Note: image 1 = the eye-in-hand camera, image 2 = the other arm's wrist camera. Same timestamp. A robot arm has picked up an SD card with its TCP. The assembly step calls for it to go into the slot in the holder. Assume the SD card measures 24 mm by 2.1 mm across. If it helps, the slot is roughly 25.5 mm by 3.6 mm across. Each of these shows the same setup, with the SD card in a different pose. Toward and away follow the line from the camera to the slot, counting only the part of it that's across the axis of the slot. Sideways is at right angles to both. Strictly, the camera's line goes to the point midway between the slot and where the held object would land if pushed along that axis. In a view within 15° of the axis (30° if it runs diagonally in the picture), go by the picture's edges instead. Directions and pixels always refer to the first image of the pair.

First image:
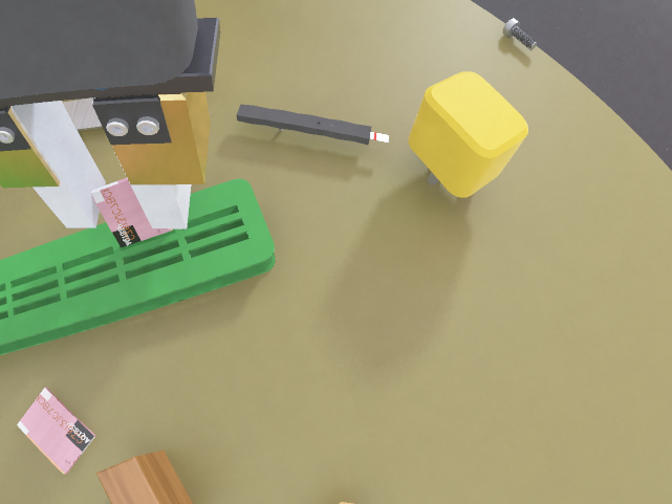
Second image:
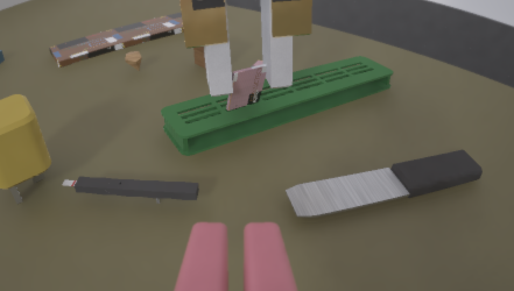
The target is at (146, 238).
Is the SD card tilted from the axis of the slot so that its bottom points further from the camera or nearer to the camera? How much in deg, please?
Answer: 17.3 degrees nearer

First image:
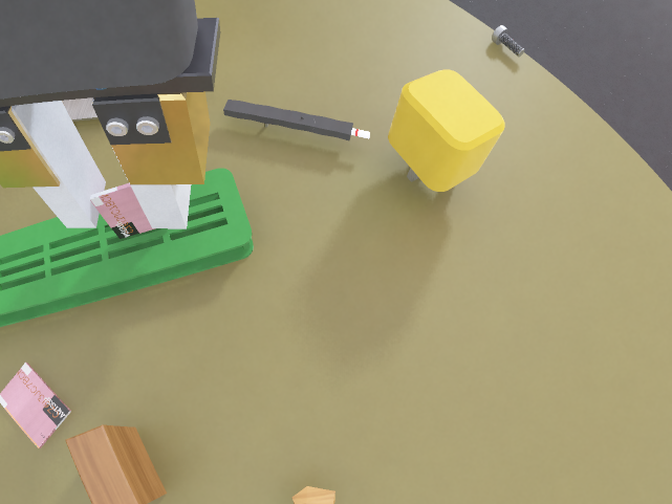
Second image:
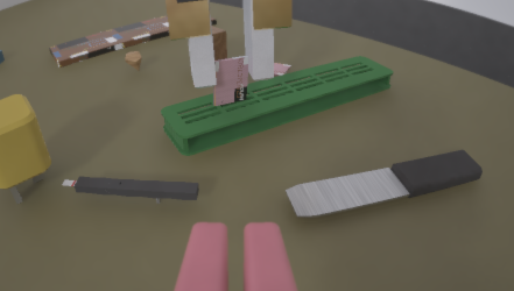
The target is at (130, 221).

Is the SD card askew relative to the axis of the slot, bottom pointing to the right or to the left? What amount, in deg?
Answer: 1.6 degrees right

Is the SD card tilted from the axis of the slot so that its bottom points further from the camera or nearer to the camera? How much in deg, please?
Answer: 3.7 degrees nearer

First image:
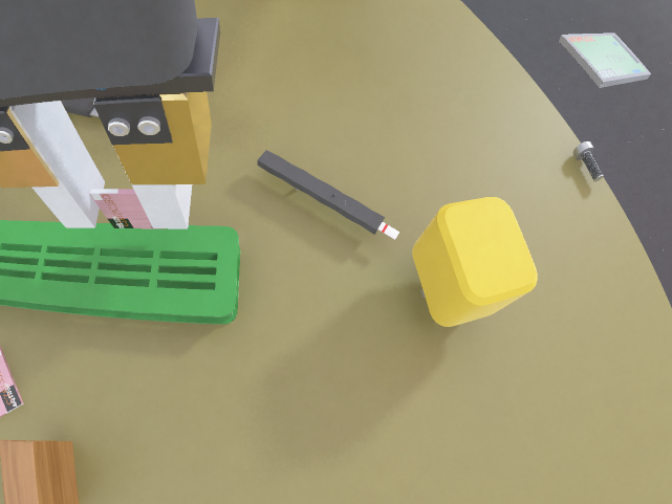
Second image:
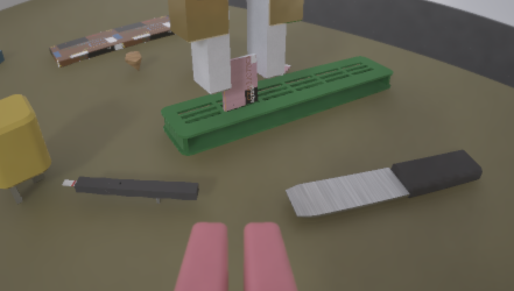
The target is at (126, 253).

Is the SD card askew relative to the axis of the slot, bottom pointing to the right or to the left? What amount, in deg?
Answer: 0.9 degrees left

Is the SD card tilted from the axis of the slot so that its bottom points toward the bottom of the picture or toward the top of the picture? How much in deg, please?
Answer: 2.4 degrees up

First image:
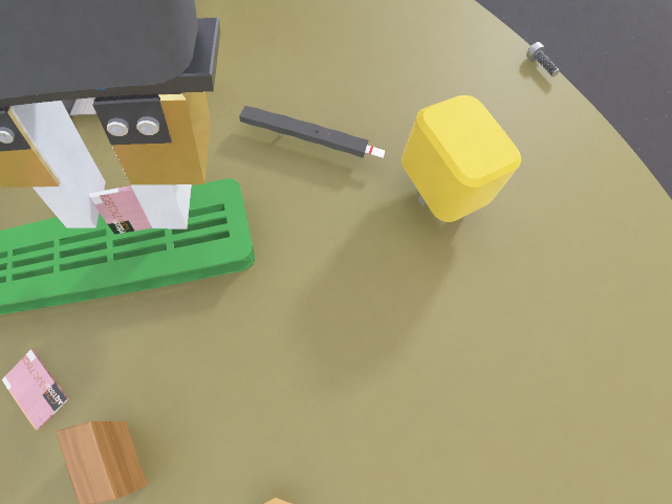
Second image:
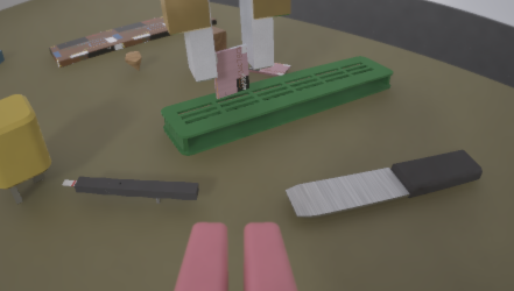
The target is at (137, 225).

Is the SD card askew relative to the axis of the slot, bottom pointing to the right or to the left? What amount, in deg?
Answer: 3.8 degrees left

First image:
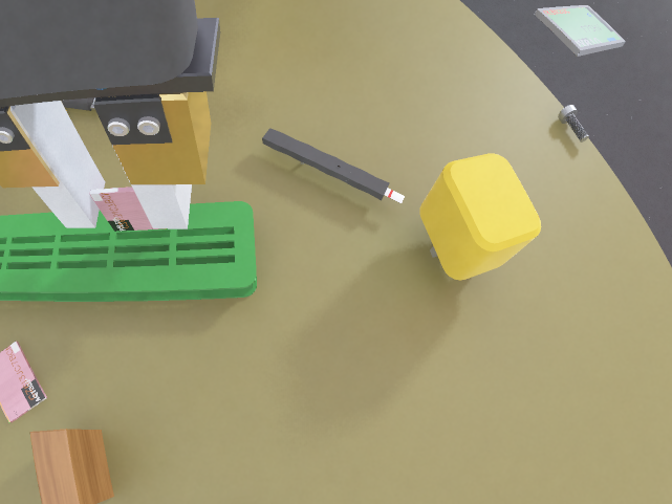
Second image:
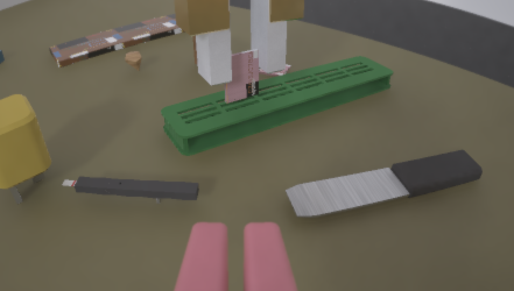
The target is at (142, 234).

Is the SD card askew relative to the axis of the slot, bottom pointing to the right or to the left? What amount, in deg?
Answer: 0.1 degrees right

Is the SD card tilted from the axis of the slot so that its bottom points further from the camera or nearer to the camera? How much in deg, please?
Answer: 0.0 degrees
